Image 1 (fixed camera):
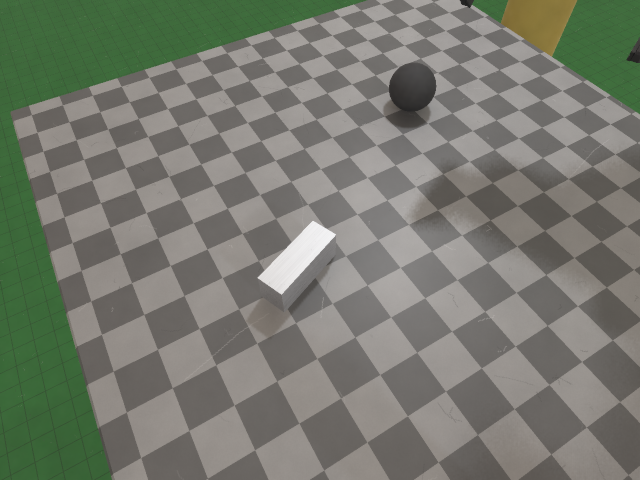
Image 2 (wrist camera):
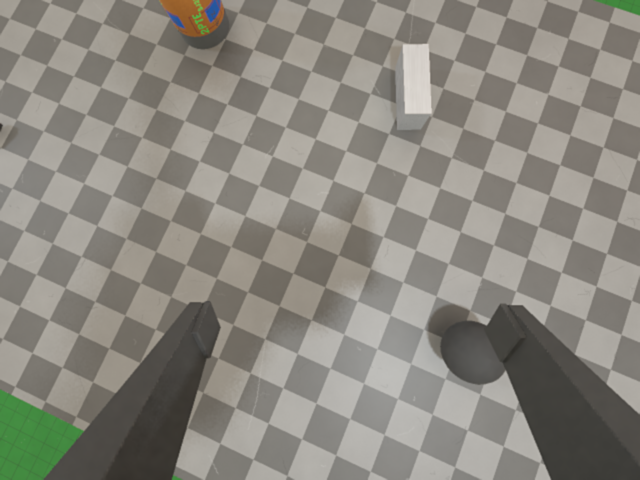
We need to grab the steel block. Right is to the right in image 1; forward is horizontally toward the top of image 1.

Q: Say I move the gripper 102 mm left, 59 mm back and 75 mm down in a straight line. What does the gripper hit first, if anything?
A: Nothing
